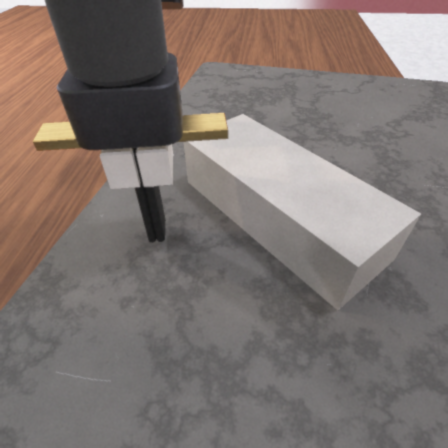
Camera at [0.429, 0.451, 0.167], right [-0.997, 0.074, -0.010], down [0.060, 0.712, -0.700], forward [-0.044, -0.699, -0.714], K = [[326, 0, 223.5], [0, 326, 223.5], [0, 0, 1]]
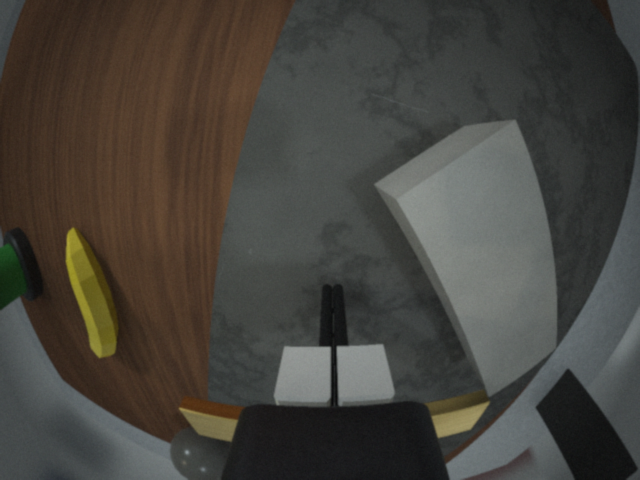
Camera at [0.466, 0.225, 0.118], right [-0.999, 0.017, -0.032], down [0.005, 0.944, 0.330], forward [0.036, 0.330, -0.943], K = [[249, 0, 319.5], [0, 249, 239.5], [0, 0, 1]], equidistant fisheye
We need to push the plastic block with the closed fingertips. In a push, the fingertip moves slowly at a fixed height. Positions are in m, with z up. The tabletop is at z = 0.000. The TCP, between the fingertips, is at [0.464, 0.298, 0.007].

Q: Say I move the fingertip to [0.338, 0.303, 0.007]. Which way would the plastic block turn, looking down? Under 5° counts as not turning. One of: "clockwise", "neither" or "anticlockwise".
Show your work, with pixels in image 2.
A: The push goes from [332, 301] to [519, 294].
In image 2, it goes mostly right.
The center of mass is at [493, 283]. Projected to the push's height, it's at [481, 272].
The push's line passes below the center of mass.
Pushing right, below the center of mass, turns it counterclockwise.
Answer: anticlockwise

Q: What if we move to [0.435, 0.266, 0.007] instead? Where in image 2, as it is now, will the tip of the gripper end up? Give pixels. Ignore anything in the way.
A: [391, 243]

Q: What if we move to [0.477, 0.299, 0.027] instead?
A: [304, 327]
